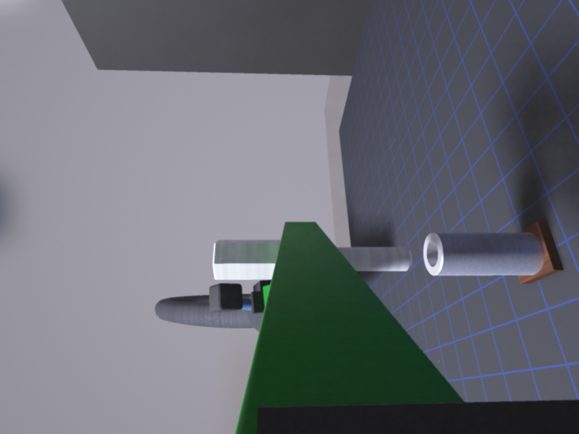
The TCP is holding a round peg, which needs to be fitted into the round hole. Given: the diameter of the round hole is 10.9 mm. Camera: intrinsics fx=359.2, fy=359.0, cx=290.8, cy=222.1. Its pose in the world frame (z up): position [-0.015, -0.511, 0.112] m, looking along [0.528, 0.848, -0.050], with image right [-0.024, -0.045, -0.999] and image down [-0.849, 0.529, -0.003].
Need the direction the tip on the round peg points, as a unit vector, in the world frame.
[0.00, 0.00, -1.00]

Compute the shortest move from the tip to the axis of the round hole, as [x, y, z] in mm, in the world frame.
[3.2, 1.8, 0.0]

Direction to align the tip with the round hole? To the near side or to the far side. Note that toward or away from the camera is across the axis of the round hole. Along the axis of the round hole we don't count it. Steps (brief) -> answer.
Tip at (409, 258), round hole at (432, 253)
Gap along the axis ≈ 11.0 mm
Pushed straight in, it lands at (435, 258)
Its miss has a component of 3.3 px to the near side
Scale that way ≈ 1.08 px/mm
Offset = 3.3 / 1.08 = 3.1 mm
Answer: Far side

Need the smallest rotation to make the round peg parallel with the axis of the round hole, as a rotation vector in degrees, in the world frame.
[0, 0, 0]
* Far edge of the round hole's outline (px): (426, 253)
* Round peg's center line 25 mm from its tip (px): (348, 259)
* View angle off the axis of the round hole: 66 deg
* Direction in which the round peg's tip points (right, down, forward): [1.00, 0.00, 0.05]
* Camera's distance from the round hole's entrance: 16.1 cm
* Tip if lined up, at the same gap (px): (406, 253)
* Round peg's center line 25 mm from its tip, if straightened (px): (348, 259)
